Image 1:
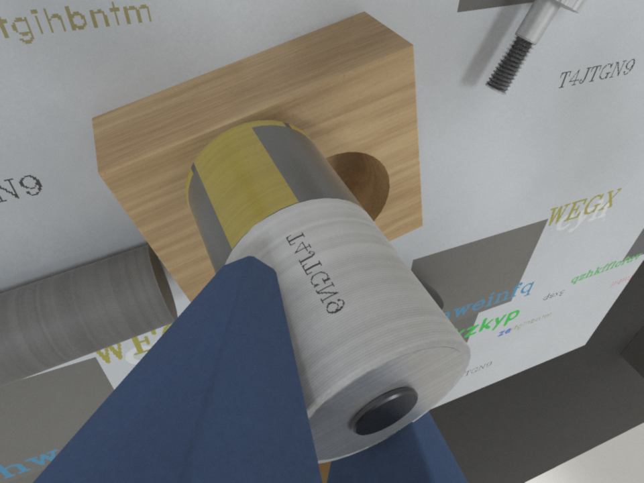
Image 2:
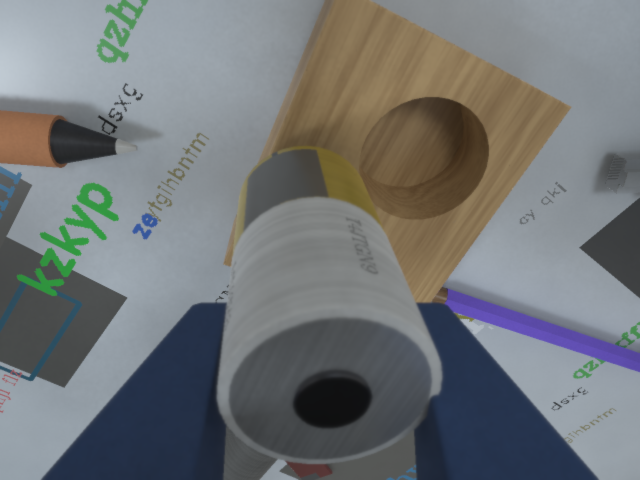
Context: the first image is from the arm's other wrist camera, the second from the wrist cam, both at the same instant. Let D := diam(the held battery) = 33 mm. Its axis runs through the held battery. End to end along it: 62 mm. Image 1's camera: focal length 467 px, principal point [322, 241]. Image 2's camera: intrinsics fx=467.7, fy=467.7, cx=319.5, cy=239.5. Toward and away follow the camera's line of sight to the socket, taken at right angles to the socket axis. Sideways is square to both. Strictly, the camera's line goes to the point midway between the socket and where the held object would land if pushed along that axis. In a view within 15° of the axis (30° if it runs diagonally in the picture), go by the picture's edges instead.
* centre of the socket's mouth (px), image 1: [338, 203]
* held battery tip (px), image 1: [255, 181]
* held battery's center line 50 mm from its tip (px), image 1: [351, 351]
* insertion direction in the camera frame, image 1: [-0.38, -0.64, 0.67]
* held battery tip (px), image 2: [303, 206]
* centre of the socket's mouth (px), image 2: [423, 162]
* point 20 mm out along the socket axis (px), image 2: [443, 195]
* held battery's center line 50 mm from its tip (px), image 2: [324, 343]
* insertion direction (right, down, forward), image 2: [-0.04, -0.52, 0.86]
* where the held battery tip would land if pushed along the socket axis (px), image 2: [303, 192]
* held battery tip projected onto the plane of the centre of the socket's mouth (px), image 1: [245, 163]

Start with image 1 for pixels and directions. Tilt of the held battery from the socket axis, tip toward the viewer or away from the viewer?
toward

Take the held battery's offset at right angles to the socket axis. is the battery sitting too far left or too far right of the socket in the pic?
too far left

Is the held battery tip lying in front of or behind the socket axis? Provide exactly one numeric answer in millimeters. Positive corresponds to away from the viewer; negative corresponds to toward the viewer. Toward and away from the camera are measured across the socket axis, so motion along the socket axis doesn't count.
-29

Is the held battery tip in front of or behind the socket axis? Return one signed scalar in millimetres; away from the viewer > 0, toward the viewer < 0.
-29

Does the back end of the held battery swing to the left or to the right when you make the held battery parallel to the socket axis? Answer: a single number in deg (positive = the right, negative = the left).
-1

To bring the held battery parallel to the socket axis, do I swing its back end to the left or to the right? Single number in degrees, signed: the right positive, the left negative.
-1
